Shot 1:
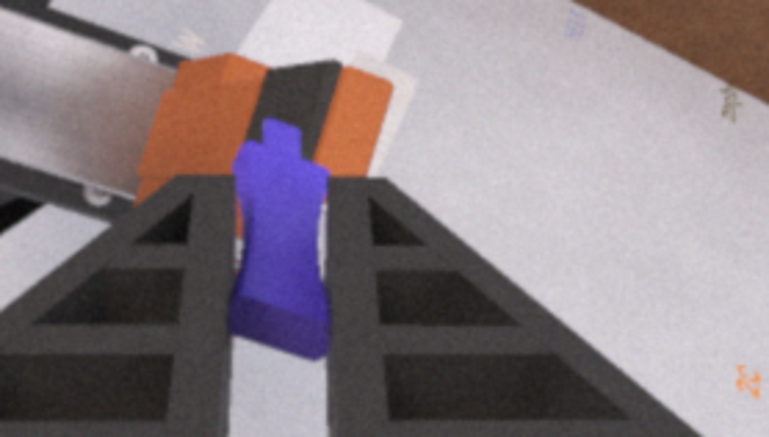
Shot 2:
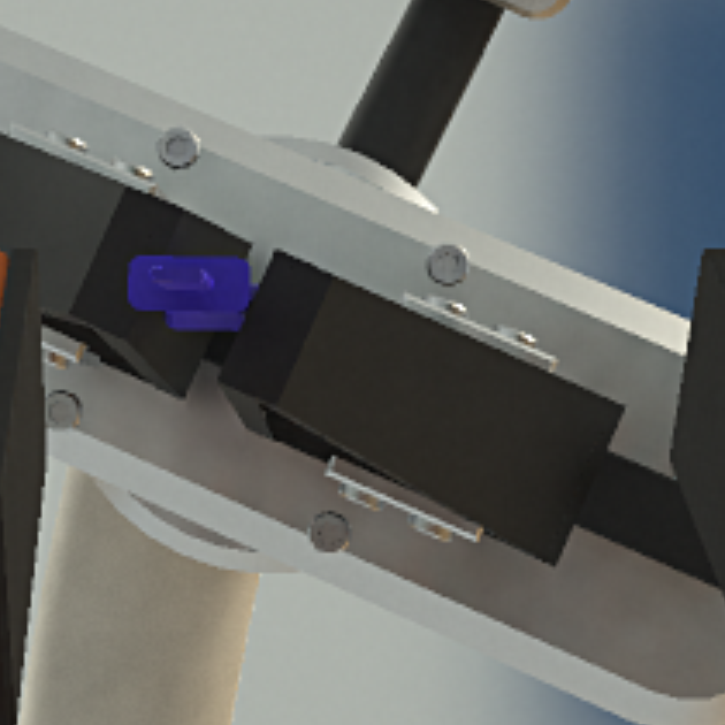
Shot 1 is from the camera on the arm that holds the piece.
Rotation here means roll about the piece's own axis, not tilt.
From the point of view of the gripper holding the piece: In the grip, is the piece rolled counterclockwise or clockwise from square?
Clockwise

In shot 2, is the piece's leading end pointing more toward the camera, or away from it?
Toward

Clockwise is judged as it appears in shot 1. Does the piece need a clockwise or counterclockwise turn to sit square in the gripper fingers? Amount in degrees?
22° counterclockwise
